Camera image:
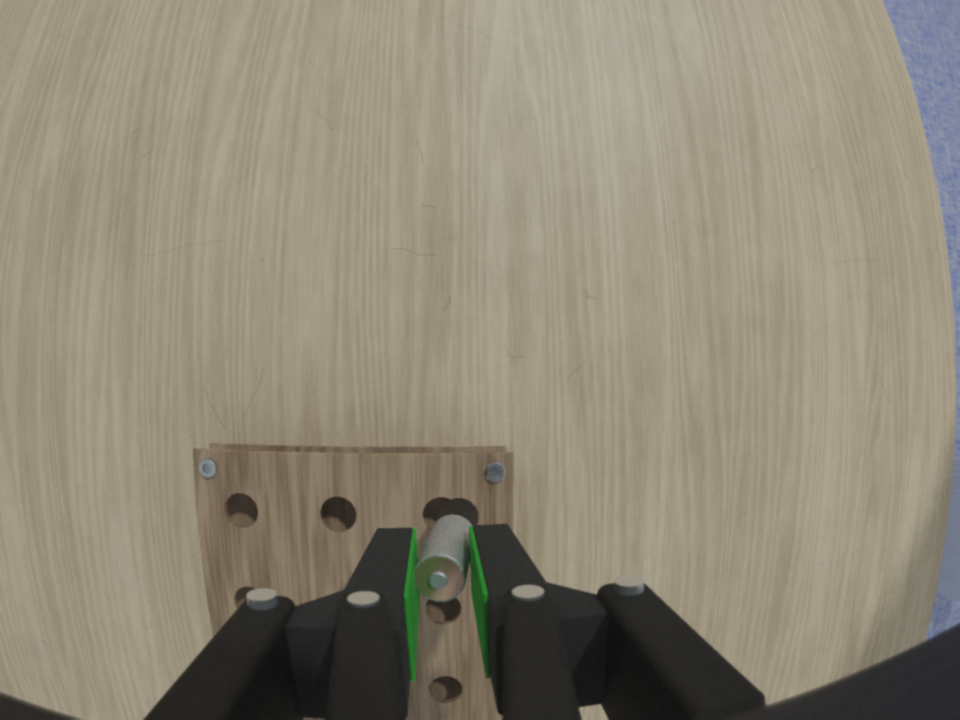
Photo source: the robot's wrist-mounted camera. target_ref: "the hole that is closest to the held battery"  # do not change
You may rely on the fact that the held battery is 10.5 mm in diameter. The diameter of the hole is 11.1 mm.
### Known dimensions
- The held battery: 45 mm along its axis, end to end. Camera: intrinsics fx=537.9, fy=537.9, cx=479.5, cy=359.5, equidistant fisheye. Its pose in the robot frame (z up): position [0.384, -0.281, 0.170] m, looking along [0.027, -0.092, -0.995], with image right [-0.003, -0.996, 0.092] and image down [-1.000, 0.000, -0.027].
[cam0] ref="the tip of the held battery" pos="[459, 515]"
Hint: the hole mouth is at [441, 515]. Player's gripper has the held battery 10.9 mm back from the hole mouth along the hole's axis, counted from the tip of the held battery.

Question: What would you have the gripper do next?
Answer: Swing the held battery's back end 8.4° right, pivoting on its leading end. Shift the held battery 4.8 mm left and 2.7 mm down in the image. Then guide it straight in.
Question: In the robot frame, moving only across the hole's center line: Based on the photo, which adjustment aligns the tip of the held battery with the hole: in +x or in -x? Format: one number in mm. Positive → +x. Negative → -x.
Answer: -2.7
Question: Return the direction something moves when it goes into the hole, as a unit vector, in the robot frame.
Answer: [0.00, 0.00, -1.00]
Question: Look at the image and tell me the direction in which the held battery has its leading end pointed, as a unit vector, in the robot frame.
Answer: [0.03, -0.15, -0.99]
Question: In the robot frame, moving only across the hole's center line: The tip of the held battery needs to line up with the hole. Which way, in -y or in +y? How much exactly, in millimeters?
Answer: +y, 4.8 mm
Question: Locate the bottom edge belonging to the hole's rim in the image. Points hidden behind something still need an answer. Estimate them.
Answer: [441, 533]
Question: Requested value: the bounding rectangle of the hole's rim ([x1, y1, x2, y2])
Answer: [422, 497, 460, 532]
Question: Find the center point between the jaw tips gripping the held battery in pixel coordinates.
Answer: [444, 560]
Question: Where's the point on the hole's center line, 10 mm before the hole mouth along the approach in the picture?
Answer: [442, 524]
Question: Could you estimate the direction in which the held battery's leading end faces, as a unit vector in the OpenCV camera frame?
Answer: [0.06, 0.00, 1.00]
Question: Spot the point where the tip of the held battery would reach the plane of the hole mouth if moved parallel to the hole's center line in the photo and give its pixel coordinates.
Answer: [457, 506]
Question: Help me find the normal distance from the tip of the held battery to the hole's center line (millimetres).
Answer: 5.5 mm
